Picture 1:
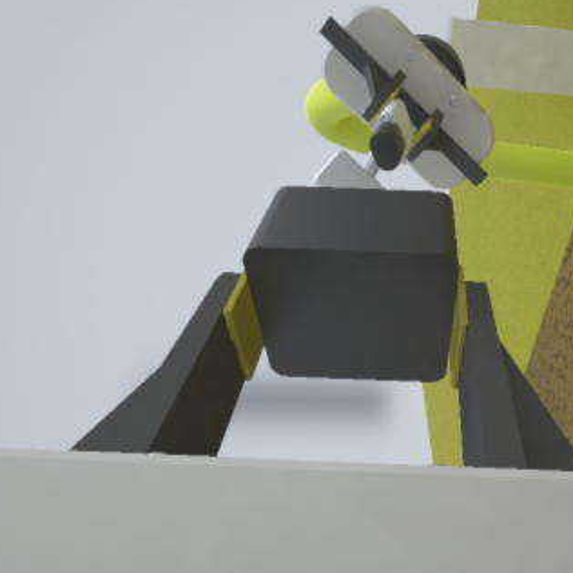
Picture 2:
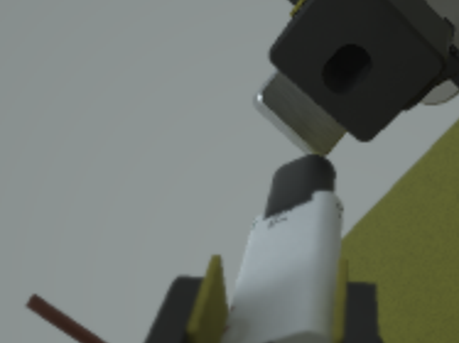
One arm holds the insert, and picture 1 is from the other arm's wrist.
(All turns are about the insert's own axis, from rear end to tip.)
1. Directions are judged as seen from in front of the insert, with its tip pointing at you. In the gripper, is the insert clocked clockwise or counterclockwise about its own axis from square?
Clockwise
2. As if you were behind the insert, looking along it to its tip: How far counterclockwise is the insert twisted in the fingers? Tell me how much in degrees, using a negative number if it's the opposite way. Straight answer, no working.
26
